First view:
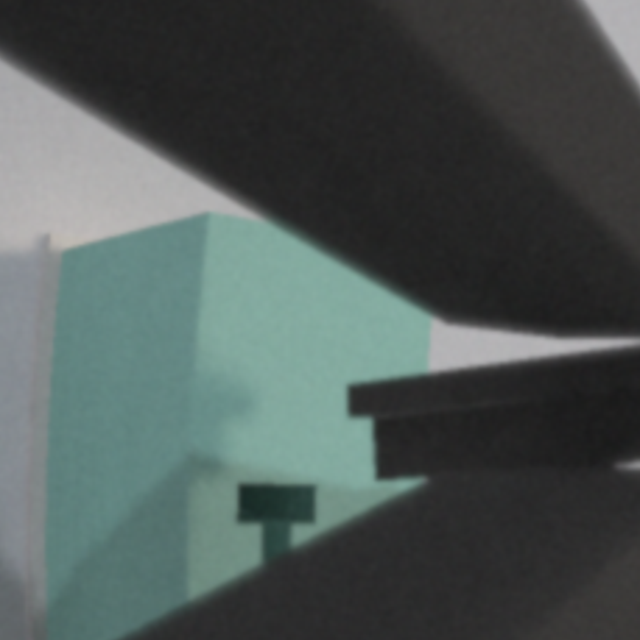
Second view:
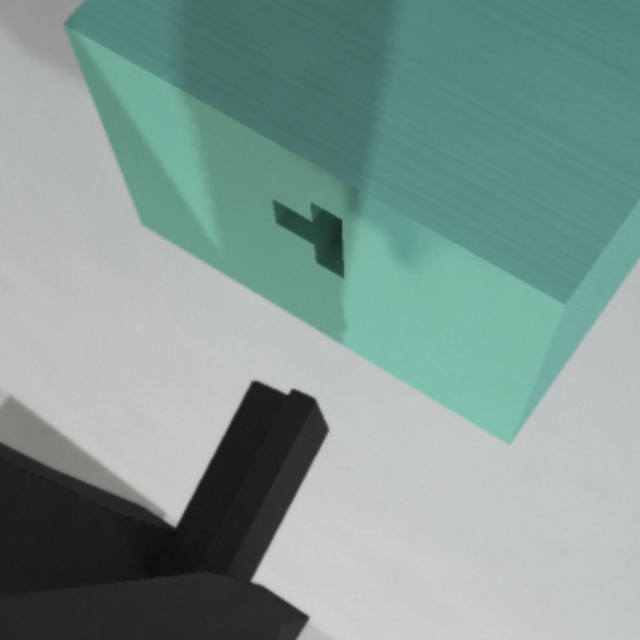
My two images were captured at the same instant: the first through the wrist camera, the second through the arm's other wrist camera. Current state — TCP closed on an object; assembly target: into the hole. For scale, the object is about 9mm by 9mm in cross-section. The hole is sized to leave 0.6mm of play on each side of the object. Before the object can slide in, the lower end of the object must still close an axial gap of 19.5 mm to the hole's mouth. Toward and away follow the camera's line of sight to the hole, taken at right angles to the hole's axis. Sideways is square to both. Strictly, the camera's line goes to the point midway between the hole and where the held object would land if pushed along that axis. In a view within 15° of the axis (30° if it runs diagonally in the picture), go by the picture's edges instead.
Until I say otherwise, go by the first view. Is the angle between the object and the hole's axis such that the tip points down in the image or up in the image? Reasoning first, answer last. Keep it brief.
Tip at [379, 433]
20 mm back along its center line: [545, 416]
If it were straight, that would be at [521, 442]
The difference has a component of 30.9 px up in the image
At about 11.95 px/mm, that's 30.9 / 11.95 = 2.6 mm
Its tail end leans asin(2.6 / 20) = 7° that way, so its tip points down in the image
=> Down
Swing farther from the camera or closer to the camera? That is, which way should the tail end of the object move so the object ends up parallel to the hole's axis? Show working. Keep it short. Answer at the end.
If it were straight, the object would be seen about 36° from end-on
It's seen about 45° from end-on
Its tail end leans 45 - 36 = 9° farther from the camera, so its tip points closer to the camera
=> Closer
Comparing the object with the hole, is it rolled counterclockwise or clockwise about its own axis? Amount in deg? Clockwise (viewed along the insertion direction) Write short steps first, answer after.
Across its tip, its midline runs from [377, 386] to [382, 481]
Matched to the hole, that would run from [378, 386] to [381, 481]
So it's rolled about 2° counterclockwise
=> Counterclockwise, 2°
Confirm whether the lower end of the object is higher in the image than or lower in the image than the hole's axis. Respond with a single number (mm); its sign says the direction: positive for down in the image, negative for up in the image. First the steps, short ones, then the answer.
Tip at [379, 433], hole at [276, 531]
Gap along the axis ≈ 19.5 mm
Pushed straight in, it lands at [277, 426]
Its miss has a component of 103.8 px up in the image
Scale that way ≈ 9.34 px/mm
Offset = 103.8 / 9.34 = 11.1 mm
=> -11.1
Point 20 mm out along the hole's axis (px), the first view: [382, 552]
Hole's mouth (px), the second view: [308, 230]
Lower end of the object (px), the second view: [290, 398]
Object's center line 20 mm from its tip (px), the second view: [209, 552]
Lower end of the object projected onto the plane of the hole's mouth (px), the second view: [385, 272]
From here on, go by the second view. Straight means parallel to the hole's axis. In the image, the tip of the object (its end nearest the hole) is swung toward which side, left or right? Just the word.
left
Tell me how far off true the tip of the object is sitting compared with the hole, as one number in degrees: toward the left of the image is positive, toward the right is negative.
10°
